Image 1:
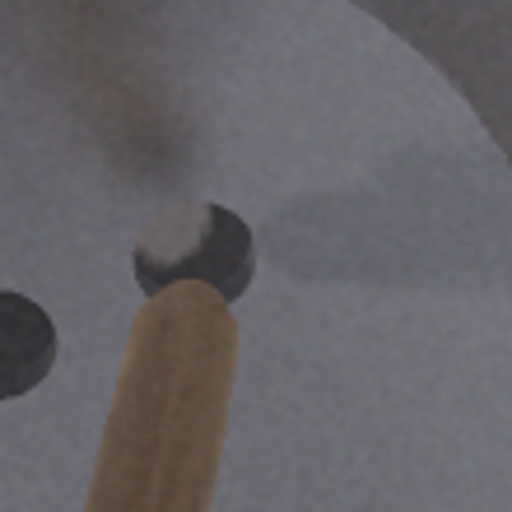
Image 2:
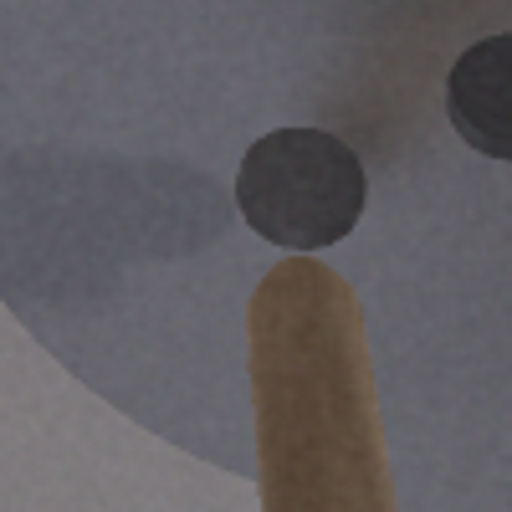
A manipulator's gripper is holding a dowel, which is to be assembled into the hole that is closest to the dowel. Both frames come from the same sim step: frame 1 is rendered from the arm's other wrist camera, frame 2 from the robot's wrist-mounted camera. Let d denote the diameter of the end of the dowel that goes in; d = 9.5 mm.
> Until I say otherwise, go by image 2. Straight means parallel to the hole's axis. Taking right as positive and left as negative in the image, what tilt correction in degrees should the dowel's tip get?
10°
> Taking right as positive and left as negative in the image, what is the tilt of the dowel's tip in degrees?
-10°
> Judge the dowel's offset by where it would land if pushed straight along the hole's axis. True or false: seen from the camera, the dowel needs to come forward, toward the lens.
True
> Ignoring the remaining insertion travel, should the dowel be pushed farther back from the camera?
No.
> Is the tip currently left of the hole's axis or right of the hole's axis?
right
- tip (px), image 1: (191,311)
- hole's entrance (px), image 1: (195,259)
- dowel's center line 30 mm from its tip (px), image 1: (155,474)
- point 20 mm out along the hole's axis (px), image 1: (213,356)
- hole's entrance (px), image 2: (301,189)
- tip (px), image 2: (299,289)
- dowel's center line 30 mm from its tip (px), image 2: (322,455)
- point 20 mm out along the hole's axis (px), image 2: (272,275)
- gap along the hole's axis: 16.4 mm
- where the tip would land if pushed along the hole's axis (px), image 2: (321,217)
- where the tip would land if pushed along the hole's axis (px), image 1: (177,233)
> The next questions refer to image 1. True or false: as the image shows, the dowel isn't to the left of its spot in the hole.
False
